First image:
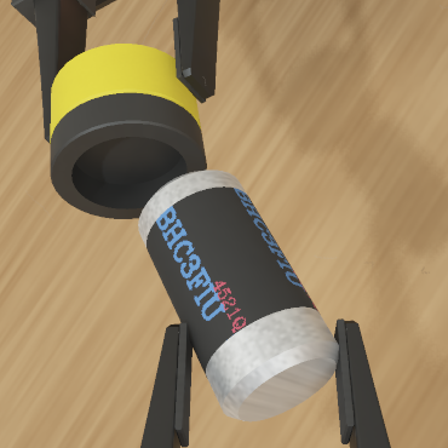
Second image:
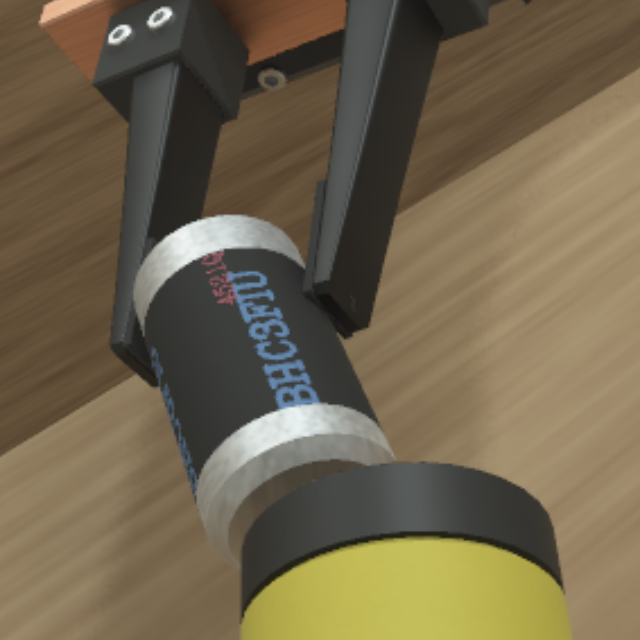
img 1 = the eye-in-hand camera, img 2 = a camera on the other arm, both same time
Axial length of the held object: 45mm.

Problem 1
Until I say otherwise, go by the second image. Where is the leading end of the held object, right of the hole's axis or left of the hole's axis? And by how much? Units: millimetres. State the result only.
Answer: Left, 9.3 mm
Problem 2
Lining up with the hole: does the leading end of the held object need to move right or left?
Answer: Right
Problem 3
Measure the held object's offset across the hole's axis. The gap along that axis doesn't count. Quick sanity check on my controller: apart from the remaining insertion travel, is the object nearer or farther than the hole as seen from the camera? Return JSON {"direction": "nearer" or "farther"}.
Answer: {"direction": "farther"}
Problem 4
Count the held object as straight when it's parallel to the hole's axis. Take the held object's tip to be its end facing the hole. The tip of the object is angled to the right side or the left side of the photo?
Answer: It is angled to the right side.
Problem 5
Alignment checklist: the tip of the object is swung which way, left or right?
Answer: right
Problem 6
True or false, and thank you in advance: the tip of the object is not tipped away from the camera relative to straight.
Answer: True
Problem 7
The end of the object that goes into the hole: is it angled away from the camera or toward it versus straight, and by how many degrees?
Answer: Toward the camera, 7°
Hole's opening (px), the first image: (130, 175)
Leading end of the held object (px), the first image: (187, 203)
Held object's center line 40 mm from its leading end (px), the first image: (274, 365)
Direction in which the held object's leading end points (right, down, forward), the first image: [-0.44, -0.71, 0.56]
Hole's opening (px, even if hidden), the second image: (398, 550)
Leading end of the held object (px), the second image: (310, 520)
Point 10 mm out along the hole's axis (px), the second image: (391, 472)
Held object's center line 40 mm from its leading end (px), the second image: (225, 301)
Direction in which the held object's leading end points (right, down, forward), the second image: [0.33, 0.68, -0.65]
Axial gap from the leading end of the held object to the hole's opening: 8.6 mm
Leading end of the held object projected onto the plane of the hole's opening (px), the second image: (313, 587)
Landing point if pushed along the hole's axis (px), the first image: (183, 171)
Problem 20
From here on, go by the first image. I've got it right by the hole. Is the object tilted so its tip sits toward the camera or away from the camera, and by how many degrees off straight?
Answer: Tip away from the camera, 2°
